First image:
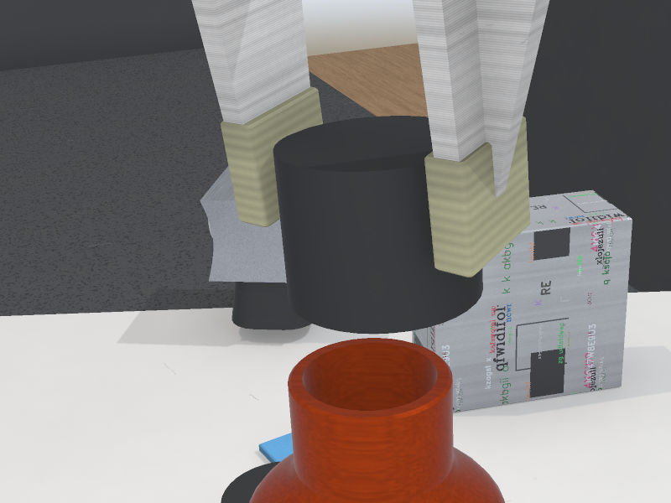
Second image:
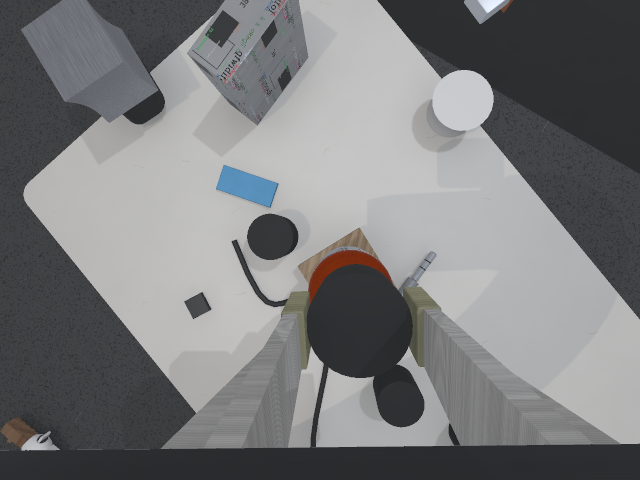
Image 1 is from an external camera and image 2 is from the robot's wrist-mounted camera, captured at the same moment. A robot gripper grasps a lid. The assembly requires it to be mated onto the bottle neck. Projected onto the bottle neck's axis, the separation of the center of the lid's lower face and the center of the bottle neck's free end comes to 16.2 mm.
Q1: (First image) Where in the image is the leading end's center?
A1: [385, 291]
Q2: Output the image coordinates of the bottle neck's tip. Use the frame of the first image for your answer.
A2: [369, 374]
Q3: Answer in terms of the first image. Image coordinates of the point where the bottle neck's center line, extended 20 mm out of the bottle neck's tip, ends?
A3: [365, 282]
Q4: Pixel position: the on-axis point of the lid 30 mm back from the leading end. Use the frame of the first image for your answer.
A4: [375, 142]
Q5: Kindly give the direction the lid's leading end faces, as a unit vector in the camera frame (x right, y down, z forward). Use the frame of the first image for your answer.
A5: [0.08, 0.93, 0.36]
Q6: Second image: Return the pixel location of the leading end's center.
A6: [356, 304]
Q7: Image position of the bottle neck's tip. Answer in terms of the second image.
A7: [353, 306]
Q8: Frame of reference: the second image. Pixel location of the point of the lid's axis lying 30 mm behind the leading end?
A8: [358, 325]
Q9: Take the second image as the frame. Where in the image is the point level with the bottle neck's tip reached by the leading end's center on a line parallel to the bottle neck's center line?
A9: [354, 296]
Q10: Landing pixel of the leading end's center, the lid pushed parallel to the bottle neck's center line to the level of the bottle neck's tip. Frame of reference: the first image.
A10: [387, 364]
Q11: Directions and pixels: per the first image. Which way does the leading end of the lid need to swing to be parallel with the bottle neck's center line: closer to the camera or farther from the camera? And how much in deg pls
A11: farther, 1°
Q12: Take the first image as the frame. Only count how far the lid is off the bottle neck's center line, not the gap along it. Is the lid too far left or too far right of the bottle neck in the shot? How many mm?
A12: Right, 3.7 mm
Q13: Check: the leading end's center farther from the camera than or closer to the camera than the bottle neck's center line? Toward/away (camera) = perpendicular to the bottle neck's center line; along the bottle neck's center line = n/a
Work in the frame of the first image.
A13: farther
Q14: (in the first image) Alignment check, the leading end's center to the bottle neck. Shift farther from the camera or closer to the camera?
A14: closer
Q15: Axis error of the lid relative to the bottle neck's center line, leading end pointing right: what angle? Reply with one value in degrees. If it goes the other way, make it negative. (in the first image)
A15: 2
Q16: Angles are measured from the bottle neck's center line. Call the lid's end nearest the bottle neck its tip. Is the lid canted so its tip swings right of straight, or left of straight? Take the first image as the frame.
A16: Right
